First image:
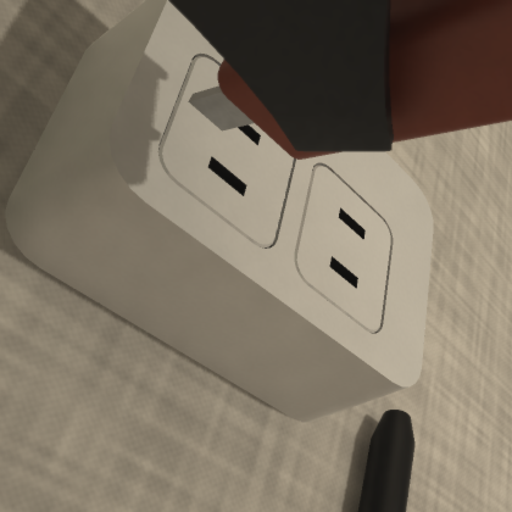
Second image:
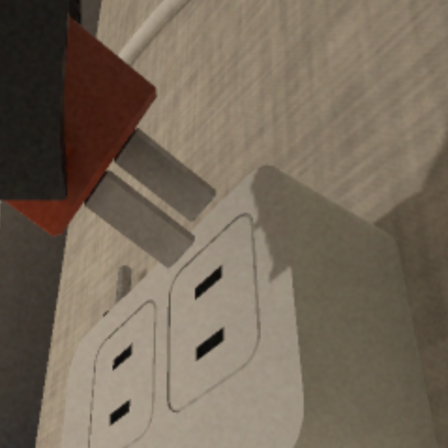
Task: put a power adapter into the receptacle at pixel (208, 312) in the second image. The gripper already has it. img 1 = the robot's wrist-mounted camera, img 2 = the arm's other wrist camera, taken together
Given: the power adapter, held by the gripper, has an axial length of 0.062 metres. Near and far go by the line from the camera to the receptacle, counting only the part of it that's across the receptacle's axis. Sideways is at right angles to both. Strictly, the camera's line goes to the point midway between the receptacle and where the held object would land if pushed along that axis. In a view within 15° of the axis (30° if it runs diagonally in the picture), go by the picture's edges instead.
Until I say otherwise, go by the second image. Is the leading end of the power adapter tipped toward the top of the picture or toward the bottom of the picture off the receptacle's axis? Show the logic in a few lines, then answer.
Leading end at (194, 229)
20 mm back along its center line: (84, 144)
If it were straight, that would be at (75, 170)
The difference has a component of 30.3 px toward the top of the picture
At about 7.43 px/mm, that's 30.3 / 7.43 = 4.1 mm
Its rear end leans asin(4.1 / 20) = 12° that way, so its leading end points toward the bottom of the picture
Answer: down
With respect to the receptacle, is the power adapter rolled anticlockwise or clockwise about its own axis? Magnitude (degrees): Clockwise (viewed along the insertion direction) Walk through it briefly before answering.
Across its leading end, its midline runs from (182, 242) to (206, 216)
Matched to the receptacle, that would run from (183, 242) to (206, 216)
So it's rolled about 2° anticlockwise
Answer: 2° anticlockwise
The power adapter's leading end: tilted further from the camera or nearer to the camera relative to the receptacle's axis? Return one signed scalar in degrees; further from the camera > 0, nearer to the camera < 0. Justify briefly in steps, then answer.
If it were straight, the power adapter would be seen about 64° from end-on
It's seen about 82° from end-on
Its rear end leans 82 - 64 = 18° further from the camera, so its leading end points nearer to the camera
Answer: -18
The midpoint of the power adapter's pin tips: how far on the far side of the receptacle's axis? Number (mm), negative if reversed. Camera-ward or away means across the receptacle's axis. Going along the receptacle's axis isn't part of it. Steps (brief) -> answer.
The second image: leading end at (194, 229), receptacle at (208, 312)
The first image: leading end at (223, 80), receptacle at (235, 150)
Let g be the gap along the axis, d the offset away from the second image's camera, and s the offset downward in the second image
s ≈ -10.6 mm
In the second image it looks 6.9 mm out along the axis: 0.87 g + 0.49 d + 0.03 s = 6.9
In the first image it looks -9.2 mm across the axis (down is positive): 0.93 d + 0.36 s = -9.2
Solving: g = 11.6 mm, d = -5.8 mm
Answer: -5.8
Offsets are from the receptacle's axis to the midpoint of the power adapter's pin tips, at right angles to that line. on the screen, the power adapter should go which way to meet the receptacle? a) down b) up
a
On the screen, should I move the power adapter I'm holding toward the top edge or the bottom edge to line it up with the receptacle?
bottom
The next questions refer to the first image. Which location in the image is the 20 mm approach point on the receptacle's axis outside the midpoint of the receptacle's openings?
(322, 97)
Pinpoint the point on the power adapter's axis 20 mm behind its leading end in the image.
(312, 52)
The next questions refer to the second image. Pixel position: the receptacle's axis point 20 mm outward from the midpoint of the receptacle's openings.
(105, 267)
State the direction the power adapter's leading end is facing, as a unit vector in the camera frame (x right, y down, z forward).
[0.80, 0.56, 0.23]
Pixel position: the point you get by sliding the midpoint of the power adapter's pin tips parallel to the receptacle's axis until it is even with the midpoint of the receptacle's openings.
(253, 259)
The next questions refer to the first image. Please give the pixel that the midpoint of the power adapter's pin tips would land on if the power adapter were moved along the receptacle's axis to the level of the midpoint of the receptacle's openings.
(174, 114)
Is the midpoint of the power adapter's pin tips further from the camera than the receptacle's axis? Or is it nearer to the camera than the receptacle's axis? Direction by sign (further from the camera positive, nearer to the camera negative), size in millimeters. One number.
-7.5
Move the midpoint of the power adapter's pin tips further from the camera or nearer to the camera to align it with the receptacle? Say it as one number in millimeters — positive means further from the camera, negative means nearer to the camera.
7.5
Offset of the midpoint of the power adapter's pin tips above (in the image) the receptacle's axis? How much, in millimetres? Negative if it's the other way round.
9.6
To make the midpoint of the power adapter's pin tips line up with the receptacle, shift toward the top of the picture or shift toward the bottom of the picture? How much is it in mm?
9.6 mm down
